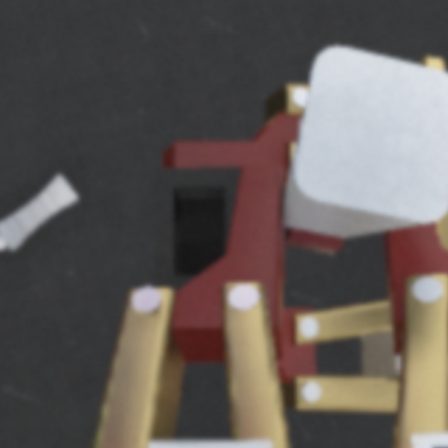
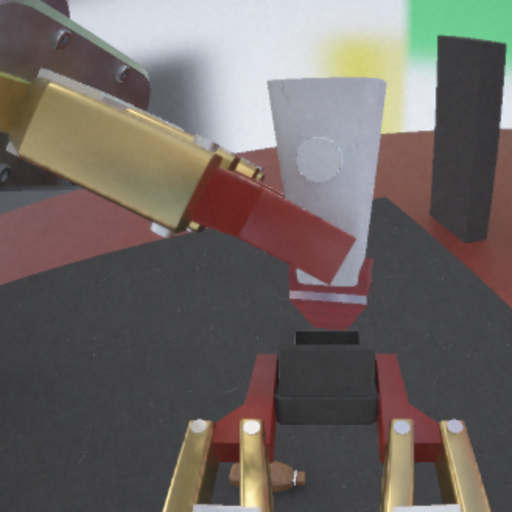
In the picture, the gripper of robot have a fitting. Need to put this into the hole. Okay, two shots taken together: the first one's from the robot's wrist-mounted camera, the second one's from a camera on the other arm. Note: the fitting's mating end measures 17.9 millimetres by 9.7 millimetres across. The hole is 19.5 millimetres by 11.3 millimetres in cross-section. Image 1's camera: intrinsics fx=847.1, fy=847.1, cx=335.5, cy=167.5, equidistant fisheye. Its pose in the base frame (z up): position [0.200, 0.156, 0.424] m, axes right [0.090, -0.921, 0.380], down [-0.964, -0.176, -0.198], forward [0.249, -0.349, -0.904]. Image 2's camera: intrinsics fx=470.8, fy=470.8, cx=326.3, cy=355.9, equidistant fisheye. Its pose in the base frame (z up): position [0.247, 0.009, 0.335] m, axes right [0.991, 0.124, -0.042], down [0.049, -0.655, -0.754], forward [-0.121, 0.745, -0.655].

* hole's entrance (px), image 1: (199, 230)
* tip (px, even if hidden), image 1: (308, 211)
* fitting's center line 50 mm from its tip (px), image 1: (369, 147)
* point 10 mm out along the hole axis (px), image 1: (194, 221)
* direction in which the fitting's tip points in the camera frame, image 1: [-0.21, 0.24, 0.95]
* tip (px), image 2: (331, 325)
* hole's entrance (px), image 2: (326, 337)
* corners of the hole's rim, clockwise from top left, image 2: (295, 331), (357, 331), (360, 344), (293, 344)
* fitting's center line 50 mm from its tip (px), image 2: (330, 114)
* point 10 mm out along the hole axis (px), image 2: (326, 305)
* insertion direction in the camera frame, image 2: [0.00, 0.93, 0.38]
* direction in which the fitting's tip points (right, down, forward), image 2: [0.01, 0.86, 0.51]
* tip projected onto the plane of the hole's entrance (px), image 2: (331, 368)
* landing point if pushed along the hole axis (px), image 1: (306, 221)

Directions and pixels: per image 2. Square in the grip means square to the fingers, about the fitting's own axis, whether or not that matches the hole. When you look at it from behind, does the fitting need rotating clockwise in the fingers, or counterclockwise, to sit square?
counterclockwise

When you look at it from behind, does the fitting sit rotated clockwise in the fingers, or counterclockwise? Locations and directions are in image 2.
clockwise

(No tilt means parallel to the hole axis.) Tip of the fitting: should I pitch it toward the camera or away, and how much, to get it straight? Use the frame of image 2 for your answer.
Toward, 8°

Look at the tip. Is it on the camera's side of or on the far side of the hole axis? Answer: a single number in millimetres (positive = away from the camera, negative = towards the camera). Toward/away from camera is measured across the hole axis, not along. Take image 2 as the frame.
-23.2

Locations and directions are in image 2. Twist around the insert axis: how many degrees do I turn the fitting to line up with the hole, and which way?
12°, counterclockwise

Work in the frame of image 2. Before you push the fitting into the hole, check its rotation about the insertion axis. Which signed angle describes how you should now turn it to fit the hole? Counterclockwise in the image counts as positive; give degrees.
+12°

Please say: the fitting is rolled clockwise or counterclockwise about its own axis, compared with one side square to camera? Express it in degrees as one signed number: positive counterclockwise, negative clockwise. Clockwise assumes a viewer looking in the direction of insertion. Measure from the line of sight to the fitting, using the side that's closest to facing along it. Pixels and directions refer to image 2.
-11

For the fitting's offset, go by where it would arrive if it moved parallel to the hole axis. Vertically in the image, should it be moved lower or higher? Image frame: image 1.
Lower

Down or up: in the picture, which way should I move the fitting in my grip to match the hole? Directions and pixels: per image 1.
down
